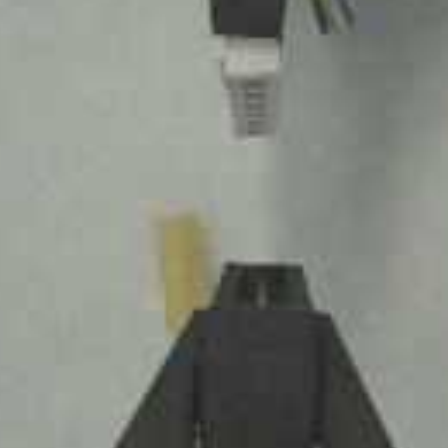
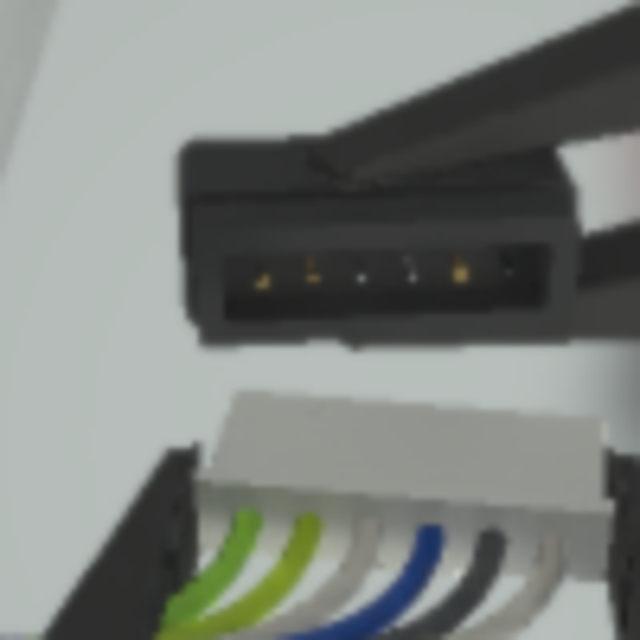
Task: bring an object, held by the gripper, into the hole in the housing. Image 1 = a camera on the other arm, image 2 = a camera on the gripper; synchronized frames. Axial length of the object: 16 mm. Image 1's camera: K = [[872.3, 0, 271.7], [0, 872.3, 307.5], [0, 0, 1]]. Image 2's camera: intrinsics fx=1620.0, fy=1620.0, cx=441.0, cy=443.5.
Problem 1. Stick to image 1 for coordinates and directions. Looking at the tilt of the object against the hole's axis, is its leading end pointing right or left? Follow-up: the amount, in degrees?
right, 5.5°
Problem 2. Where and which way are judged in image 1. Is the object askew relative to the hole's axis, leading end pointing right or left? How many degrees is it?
right, 5.5°
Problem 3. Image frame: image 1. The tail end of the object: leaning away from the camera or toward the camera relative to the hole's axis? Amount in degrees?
away, 13.7°
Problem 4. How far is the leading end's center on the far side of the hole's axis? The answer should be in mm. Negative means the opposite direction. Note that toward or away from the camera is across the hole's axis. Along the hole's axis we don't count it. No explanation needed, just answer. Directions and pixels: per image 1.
+0.4
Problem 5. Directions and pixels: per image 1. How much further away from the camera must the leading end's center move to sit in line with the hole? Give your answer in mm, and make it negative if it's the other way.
-0.4
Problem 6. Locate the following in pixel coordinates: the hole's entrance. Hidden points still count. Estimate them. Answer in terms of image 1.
(263, 282)
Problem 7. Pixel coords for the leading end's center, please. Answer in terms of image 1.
(255, 110)
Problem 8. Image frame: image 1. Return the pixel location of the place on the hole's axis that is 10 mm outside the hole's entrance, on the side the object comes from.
(265, 226)
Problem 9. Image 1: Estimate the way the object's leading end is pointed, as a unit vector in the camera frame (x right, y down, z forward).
[0.06, 1.00, -0.04]
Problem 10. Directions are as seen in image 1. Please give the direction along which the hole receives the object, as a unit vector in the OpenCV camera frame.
[-0.04, 0.98, 0.20]
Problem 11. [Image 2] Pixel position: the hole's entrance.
(389, 283)
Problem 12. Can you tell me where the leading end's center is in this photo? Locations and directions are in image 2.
(418, 434)
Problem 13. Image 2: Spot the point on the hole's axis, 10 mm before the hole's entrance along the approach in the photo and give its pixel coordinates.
(399, 322)
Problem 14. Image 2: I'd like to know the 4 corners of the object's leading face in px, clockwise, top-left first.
(233, 387), (607, 416), (600, 479), (237, 451)
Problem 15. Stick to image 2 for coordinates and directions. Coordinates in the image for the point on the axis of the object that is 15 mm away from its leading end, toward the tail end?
(401, 527)
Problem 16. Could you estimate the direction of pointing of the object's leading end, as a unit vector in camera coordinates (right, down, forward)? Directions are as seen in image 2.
[0.10, -0.62, 0.78]
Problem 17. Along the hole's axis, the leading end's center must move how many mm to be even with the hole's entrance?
30.0 mm
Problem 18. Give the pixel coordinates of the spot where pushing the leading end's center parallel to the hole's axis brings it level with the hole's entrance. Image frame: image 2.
(385, 301)
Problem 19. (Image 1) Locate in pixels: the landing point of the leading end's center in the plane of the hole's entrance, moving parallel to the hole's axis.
(249, 282)
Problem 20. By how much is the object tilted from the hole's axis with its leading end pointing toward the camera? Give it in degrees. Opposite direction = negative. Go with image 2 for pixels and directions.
+2.5
